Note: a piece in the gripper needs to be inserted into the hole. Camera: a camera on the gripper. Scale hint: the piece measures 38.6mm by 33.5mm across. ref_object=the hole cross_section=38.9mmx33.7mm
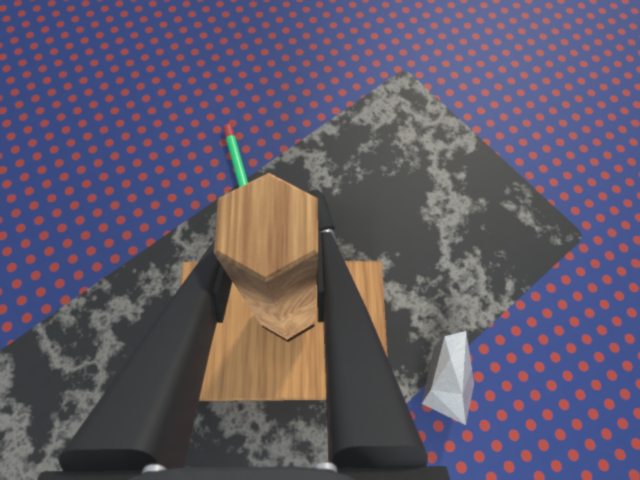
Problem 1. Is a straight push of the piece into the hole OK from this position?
Yes. It's lined up and straight, so guide it straight in.
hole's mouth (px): (288, 311)
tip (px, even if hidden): (287, 308)
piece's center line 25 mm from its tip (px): (285, 299)
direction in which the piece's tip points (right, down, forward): [-0.02, 0.34, 0.94]
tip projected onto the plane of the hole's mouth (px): (288, 311)
